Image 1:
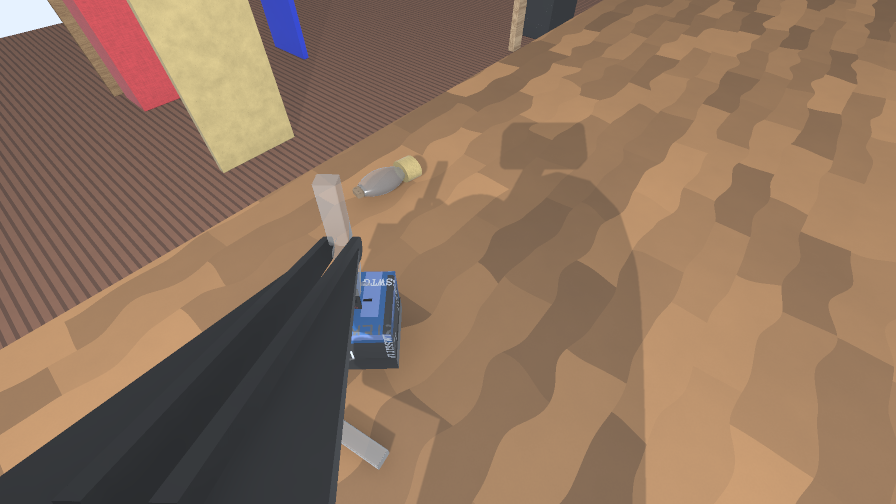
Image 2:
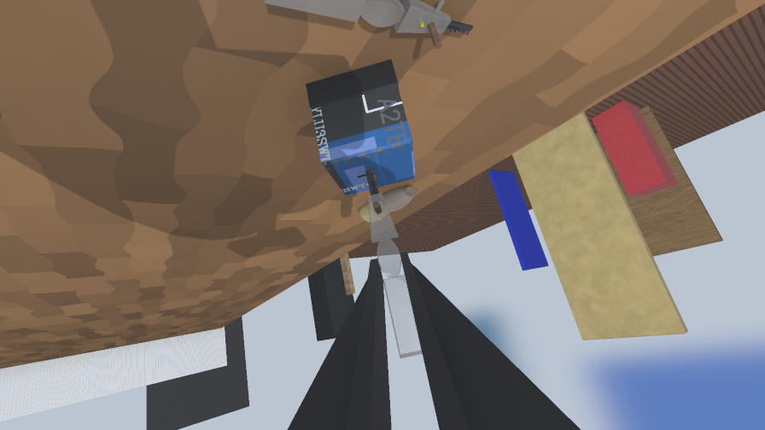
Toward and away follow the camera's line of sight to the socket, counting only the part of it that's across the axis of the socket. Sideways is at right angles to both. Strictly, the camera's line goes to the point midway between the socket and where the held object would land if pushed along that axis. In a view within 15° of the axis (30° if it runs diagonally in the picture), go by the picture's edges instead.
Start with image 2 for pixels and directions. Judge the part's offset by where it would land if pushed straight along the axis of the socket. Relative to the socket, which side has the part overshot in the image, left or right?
Right
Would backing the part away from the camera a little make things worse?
No
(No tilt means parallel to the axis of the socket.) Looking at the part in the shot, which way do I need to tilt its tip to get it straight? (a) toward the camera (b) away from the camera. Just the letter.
b
